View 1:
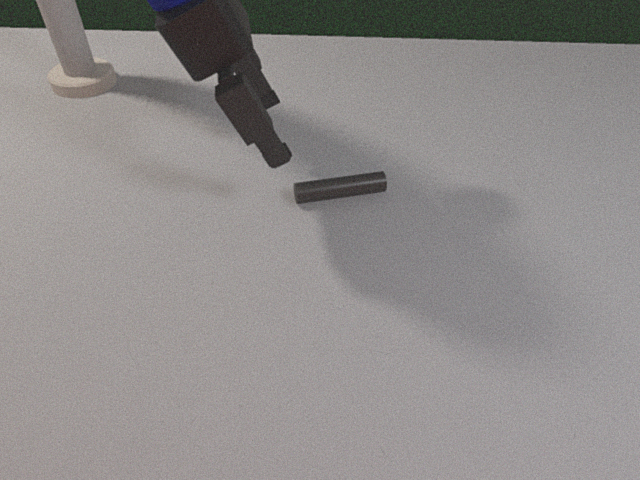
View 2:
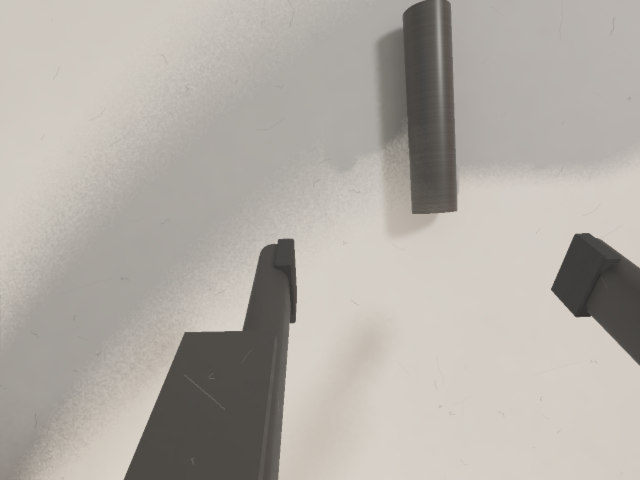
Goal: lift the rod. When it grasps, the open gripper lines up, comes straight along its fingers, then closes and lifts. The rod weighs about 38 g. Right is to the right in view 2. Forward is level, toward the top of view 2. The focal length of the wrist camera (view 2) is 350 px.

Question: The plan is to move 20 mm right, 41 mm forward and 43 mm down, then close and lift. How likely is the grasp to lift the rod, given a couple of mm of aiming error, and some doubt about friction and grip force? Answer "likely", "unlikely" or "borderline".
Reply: unlikely
